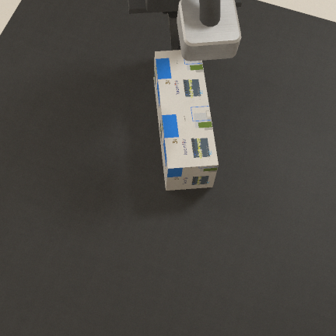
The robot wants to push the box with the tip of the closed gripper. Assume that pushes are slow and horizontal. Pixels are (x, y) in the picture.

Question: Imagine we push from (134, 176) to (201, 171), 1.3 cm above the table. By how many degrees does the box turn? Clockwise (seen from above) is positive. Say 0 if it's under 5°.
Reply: -31

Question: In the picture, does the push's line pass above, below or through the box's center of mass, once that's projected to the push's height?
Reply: Below it

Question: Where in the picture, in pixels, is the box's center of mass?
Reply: (183, 118)

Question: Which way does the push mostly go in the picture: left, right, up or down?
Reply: right
